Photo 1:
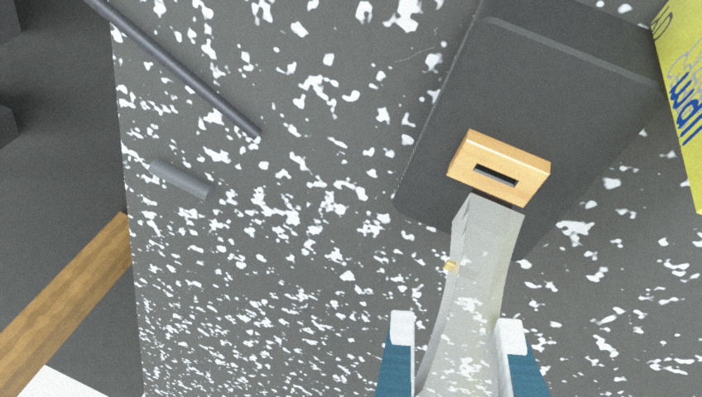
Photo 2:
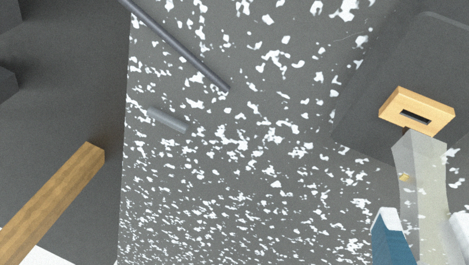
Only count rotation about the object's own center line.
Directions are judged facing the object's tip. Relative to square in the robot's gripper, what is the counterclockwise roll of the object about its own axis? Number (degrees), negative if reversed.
16
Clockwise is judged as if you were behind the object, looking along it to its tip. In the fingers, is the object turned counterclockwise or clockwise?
clockwise
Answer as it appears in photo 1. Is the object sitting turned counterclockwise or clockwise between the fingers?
clockwise
